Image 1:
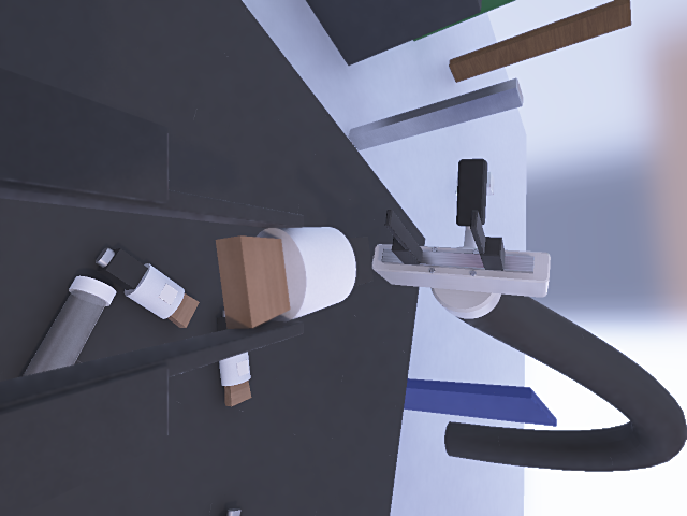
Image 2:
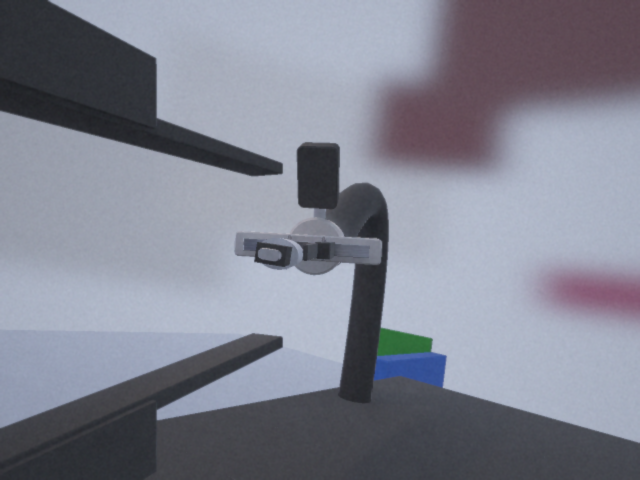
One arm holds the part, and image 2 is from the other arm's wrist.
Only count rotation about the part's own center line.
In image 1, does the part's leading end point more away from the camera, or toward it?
away
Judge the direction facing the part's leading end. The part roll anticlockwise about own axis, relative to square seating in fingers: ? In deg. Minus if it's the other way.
-6
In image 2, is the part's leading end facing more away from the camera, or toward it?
toward
